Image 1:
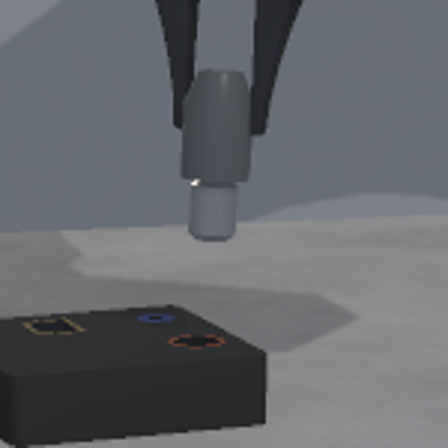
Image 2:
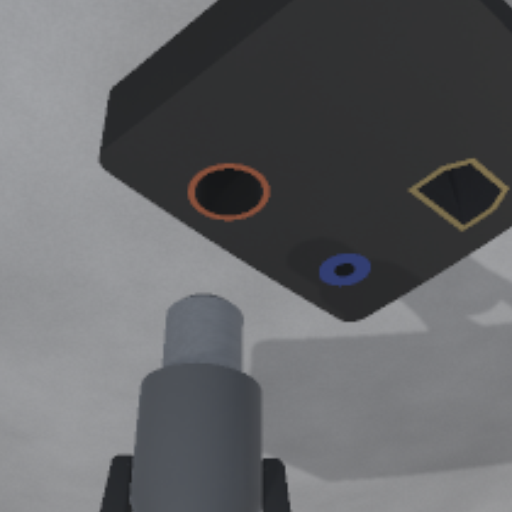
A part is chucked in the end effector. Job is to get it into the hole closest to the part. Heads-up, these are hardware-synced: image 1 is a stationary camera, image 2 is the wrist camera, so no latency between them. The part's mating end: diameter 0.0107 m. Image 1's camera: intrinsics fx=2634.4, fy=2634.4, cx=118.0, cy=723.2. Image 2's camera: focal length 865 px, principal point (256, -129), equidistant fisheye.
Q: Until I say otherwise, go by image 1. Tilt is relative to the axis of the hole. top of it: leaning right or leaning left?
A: right
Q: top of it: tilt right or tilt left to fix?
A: left
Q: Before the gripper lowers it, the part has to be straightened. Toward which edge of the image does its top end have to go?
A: Left
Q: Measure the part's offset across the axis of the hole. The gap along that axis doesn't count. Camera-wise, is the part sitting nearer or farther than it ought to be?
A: nearer
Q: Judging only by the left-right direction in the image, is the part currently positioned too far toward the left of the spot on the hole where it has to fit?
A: No
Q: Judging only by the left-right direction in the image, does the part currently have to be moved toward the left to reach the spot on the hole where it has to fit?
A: Yes
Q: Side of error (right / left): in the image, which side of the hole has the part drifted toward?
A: Right
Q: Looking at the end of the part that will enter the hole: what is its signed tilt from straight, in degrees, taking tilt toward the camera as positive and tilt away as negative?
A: 2°
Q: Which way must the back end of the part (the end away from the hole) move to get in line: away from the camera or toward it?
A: Toward it
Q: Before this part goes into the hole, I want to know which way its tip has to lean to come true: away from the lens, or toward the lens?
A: Away from the lens
